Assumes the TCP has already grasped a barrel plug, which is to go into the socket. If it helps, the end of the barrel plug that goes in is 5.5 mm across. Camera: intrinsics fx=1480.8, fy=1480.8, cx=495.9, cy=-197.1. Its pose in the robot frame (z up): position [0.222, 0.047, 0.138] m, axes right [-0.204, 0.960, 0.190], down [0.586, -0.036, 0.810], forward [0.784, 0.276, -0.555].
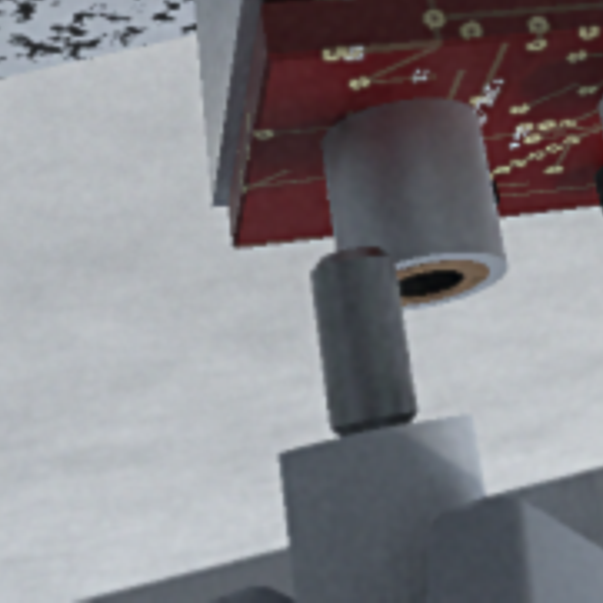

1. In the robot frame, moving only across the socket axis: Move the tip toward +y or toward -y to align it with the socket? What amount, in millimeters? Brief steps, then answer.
Move to the right ≈ 4.8 mm, along [-0.20, 0.98, 0.00]
Move away from the viewer ≈ 15.9 mm, along [0.98, 0.20, 0.00]
y: 4.8 × 0.98 + 15.9 × 0.2 = 7.9 mm
Answer: 7.9 mm +y

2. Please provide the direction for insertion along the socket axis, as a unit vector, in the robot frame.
[0.00, 0.00, -1.00]

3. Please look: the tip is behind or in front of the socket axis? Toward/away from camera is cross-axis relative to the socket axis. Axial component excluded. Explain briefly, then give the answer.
Tip at (350, 253), socket at (425, 283)
Gap along the axis ≈ 2.0 mm
Pushed straight in, it lands at (346, 224)
Its miss has a component of 72.6 px toward the viewer
Scale that way ≈ 4.57 px/mm
Offset = 72.6 / 4.57 = 15.9 mm
Answer: in front

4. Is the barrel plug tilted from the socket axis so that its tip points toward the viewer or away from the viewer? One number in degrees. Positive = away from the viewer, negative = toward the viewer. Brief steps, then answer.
If it were straight, the barrel plug would be seen about 72° from end-on
It's seen about 81° from end-on
Its rear end leans 81 - 72 = 9° away from the viewer, so its tip points toward the viewer
Answer: -9

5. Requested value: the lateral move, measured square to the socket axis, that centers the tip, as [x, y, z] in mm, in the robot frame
[14.6, 7.8, 0.0]

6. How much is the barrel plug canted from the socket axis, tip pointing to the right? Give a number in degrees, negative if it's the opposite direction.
0

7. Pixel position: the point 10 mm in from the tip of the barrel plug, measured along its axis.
(373, 418)

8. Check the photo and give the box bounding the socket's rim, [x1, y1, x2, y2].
[386, 269, 464, 297]

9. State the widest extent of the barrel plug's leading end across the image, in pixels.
60

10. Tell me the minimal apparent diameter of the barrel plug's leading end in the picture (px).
10

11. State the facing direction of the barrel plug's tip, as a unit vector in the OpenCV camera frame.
[-0.19, -0.89, 0.42]

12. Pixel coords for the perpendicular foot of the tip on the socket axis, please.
(430, 309)
